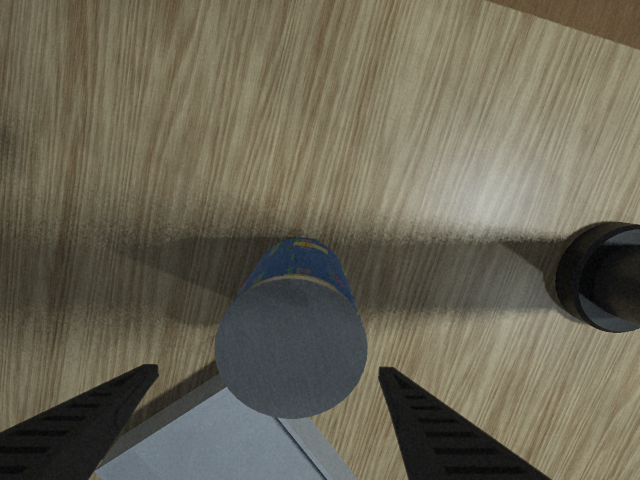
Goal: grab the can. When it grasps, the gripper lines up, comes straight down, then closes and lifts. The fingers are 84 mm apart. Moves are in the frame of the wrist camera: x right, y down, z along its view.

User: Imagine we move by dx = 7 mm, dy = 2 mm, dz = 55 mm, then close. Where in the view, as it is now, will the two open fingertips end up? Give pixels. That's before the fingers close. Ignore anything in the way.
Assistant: [222, 331] and [373, 333]

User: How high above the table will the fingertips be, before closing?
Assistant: 86 mm

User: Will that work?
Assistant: Yes

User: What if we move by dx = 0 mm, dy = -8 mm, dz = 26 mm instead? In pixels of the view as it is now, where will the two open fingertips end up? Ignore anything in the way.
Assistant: [187, 329] and [368, 331]

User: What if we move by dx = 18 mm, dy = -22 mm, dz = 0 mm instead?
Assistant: [205, 312] and [424, 315]

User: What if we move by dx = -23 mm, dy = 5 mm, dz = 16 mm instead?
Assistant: [125, 365] and [319, 367]

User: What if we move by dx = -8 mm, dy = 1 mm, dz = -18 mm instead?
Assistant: [105, 396] and [364, 398]

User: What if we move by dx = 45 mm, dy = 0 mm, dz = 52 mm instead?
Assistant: [289, 330] and [440, 332]

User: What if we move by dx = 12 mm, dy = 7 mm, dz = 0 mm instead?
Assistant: [190, 389] and [409, 391]
